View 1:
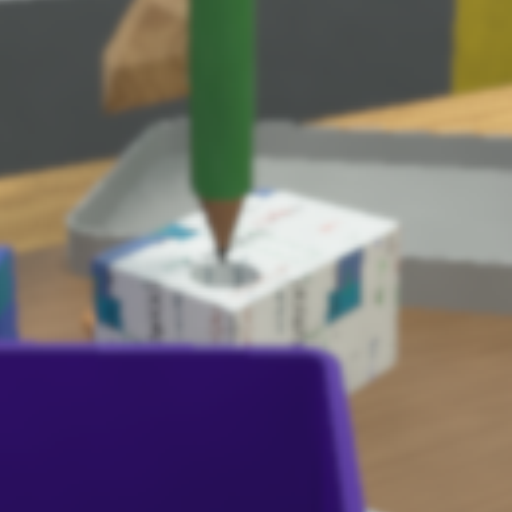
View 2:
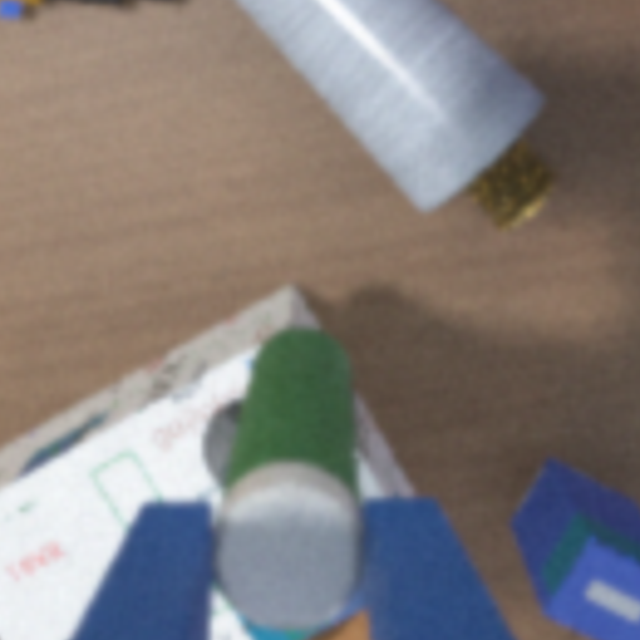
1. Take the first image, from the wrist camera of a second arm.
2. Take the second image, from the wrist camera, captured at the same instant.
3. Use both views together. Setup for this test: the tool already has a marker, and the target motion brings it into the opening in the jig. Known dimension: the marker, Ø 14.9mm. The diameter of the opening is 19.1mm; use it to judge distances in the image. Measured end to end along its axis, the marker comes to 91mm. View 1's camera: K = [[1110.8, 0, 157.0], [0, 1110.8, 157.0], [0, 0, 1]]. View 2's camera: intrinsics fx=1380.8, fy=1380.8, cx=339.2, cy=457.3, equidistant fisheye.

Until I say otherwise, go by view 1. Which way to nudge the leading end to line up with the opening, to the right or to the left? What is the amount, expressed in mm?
Right, 1 mm
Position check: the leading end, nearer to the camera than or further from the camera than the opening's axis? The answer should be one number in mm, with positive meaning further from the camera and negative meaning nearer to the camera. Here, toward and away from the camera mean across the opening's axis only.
-22
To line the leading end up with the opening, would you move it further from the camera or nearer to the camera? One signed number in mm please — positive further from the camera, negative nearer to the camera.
+22
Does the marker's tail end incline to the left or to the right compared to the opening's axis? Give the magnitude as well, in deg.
0°
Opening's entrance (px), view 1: (225, 274)
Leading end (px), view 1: (222, 262)
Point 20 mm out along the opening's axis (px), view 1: (224, 201)
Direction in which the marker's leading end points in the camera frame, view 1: [0.03, 0.95, 0.30]
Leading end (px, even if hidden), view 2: (302, 348)
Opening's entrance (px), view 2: (256, 448)
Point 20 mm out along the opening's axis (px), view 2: (250, 485)
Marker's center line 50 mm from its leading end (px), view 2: (296, 438)
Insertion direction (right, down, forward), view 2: [-0.01, -0.30, 0.95]
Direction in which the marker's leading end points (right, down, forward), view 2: [-0.01, -0.30, 0.95]
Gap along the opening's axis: 13 mm
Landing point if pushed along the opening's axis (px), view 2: (303, 332)
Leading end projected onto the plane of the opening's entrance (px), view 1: (223, 311)
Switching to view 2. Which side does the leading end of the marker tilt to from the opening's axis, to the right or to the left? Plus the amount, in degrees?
0°
